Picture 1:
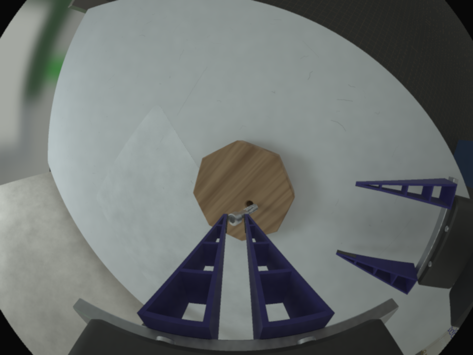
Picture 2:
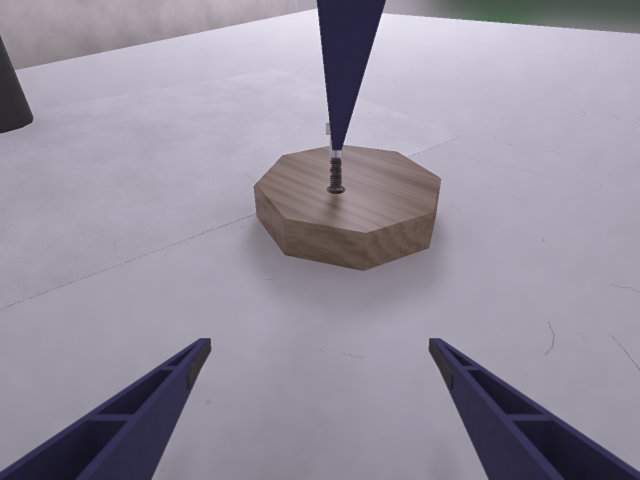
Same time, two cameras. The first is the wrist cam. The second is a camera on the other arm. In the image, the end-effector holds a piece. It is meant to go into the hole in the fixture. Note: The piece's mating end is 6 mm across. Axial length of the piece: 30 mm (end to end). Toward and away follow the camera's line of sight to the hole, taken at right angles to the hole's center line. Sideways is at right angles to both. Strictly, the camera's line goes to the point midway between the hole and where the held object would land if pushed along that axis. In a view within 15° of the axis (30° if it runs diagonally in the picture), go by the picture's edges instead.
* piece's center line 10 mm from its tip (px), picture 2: (335, 167)

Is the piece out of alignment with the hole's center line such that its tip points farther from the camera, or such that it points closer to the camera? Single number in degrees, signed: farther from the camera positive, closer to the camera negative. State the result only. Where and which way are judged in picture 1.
-9

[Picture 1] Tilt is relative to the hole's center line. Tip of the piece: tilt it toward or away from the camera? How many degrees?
Away, 9°
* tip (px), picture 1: (255, 207)
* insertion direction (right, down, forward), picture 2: [-0.01, 0.81, 0.59]
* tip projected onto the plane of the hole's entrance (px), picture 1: (255, 205)

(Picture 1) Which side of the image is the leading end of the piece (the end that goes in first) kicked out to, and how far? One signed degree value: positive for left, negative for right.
-20°

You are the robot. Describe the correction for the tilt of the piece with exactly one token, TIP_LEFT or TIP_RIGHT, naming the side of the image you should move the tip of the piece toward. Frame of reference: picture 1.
TIP_LEFT
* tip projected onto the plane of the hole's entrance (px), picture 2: (335, 195)
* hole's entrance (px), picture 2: (335, 189)
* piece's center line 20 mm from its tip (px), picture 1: (240, 215)
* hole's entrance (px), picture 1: (249, 204)
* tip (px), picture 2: (335, 189)

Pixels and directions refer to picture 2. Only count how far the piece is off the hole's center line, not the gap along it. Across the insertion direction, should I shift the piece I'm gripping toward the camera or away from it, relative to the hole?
I should shift it away from the camera.

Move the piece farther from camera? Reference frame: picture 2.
Yes
